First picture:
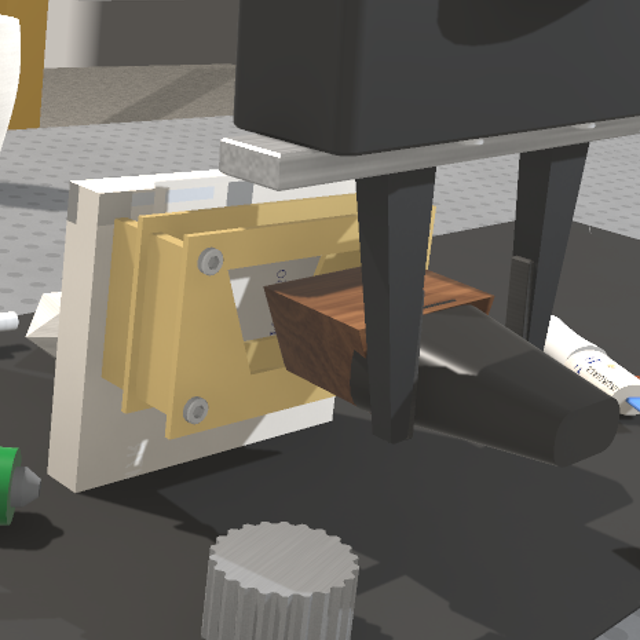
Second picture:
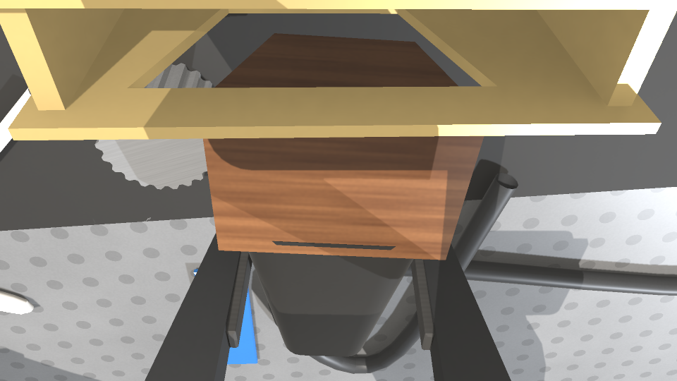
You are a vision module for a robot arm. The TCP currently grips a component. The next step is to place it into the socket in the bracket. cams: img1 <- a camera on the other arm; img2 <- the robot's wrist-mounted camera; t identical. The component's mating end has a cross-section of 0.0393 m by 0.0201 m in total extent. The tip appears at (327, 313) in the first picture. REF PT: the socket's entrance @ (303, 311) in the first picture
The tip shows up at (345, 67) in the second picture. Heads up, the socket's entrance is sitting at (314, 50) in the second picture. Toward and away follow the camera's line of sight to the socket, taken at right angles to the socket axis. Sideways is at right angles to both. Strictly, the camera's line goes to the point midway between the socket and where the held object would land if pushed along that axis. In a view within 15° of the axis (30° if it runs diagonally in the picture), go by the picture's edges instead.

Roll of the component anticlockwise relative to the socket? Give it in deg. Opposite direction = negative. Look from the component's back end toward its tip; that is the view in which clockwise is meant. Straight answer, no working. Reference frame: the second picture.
3

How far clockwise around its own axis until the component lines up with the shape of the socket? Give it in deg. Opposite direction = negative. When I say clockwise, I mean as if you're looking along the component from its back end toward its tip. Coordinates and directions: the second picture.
3

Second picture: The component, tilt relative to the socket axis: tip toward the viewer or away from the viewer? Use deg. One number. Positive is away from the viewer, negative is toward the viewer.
0

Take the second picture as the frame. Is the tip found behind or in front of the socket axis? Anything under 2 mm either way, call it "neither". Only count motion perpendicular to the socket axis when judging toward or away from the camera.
neither

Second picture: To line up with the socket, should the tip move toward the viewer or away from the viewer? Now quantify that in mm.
Toward, 0.6 mm
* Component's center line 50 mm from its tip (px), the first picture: (497, 391)
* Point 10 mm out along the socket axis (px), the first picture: (335, 325)
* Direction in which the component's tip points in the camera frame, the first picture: [-0.69, -0.22, 0.69]
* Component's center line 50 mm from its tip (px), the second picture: (328, 278)
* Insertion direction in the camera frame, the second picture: [0.02, -0.73, -0.69]
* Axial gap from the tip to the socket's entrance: 2.9 mm
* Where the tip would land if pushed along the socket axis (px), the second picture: (346, 49)
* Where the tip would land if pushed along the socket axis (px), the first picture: (318, 310)

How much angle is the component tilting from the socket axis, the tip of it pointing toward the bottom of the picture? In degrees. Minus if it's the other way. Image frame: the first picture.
-1
